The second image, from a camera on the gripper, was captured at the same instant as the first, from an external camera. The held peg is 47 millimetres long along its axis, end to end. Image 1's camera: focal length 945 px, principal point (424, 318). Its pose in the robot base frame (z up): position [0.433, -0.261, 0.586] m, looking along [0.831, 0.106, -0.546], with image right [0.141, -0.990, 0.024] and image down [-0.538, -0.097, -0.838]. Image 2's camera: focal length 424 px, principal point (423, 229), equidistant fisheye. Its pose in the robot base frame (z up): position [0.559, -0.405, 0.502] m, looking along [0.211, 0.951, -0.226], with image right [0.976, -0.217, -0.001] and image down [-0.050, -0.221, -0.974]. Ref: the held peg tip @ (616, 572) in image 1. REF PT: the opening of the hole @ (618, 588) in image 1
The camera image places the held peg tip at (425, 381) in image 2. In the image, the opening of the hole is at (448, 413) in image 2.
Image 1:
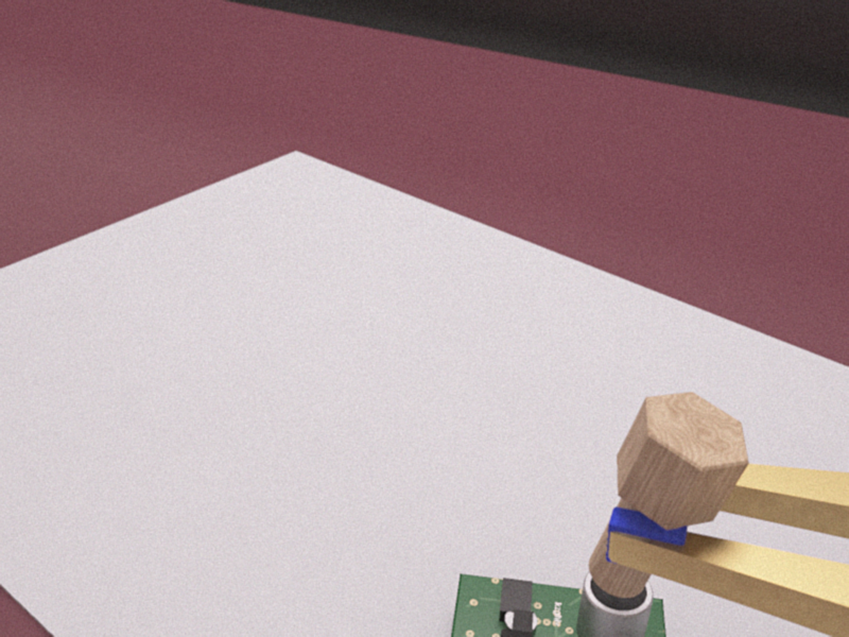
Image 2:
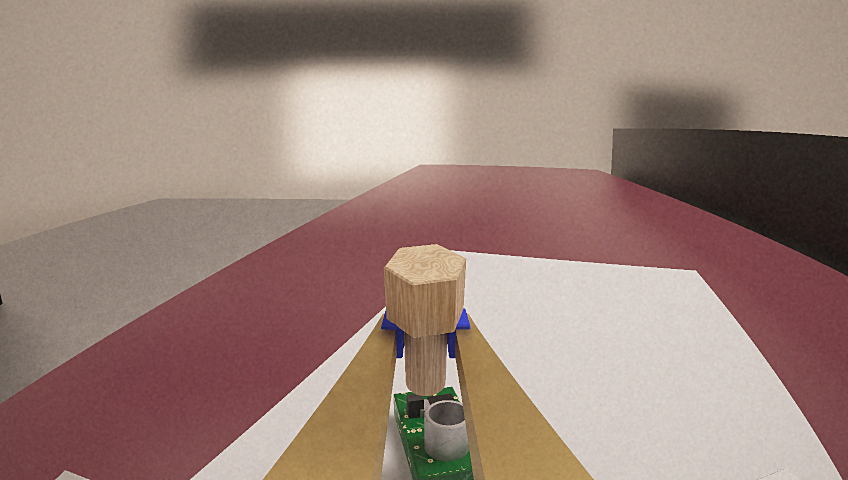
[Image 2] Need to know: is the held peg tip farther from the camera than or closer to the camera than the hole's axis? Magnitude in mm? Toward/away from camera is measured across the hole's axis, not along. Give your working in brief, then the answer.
Image 2: tip at (425, 381), hole at (448, 413)
Image 1: tip at (616, 572), hole at (618, 588)
Let g be the gap along the axis, d the offset away from image 2's camera, and s the offset to the right in image 2
s ≈ -7.9 mm
In image 2 it looks 10.6 mm out along the axis: 0.79 g + 0.61 d + 0.02 s = 10.6
In image 1 it looks -1.1 mm across the axis (right is positive): -1.0 d + 0.08 s = -1.1
Solving: g = 13.3 mm, d = 0.5 mm
So: 0.5 mm farther
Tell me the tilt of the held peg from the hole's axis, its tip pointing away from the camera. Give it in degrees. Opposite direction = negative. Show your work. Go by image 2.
If it were straight, the held peg would be seen about 56° from end-on
It's seen about 44° from end-on
Its upper end leans 56 - 44 = 12° closer to the camera, so its tip points farther from the camera
So: 12
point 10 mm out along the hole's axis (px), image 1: (624, 559)
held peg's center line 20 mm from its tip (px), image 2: (425, 336)
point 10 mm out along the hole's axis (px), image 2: (449, 390)
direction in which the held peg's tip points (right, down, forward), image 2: [0.00, 0.90, 0.43]
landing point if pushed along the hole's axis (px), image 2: (425, 412)
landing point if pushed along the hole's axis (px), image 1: (608, 611)
